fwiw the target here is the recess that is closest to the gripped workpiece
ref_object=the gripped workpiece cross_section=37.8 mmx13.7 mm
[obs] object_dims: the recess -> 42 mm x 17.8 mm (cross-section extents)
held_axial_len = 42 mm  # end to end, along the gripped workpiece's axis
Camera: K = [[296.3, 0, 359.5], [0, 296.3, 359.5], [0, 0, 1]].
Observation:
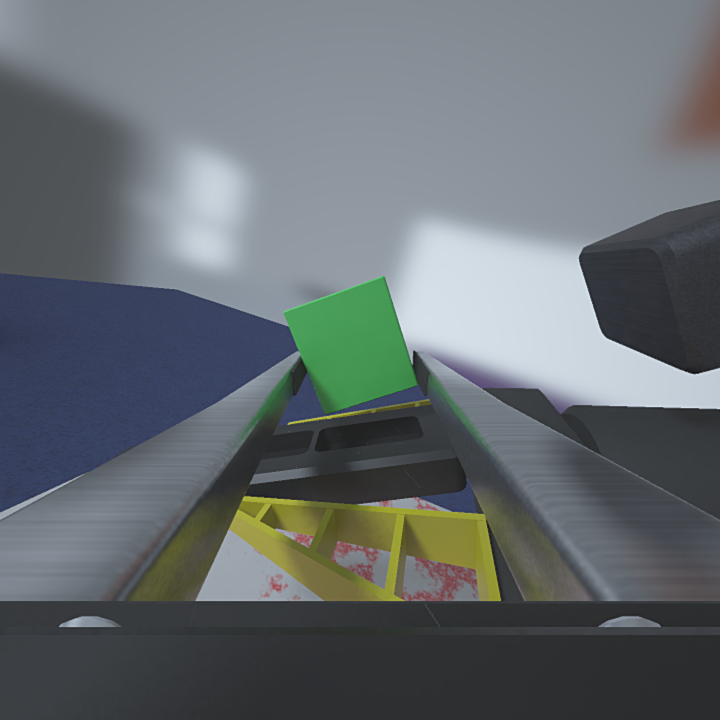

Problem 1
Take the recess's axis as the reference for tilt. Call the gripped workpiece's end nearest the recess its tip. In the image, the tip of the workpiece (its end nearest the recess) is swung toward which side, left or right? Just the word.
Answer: right
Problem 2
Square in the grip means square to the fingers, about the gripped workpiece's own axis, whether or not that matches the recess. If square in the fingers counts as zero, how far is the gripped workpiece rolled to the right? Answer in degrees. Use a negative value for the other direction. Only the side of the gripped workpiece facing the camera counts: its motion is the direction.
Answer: -1
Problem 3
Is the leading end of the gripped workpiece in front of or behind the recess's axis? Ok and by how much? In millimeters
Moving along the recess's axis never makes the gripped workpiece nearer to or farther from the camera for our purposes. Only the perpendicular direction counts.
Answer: behind, 4.7 mm
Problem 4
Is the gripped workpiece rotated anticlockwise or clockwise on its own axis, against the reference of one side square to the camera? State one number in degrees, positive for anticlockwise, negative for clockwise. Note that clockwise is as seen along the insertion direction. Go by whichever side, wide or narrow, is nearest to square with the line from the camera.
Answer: -6
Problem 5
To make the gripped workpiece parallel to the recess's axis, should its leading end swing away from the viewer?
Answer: yes
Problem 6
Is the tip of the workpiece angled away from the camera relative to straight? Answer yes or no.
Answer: no
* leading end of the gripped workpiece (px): (370, 394)
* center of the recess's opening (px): (368, 432)
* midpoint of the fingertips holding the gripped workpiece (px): (359, 360)
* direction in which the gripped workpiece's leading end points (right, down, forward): [0.33, 0.91, 0.24]
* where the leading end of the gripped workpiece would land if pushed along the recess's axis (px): (375, 425)
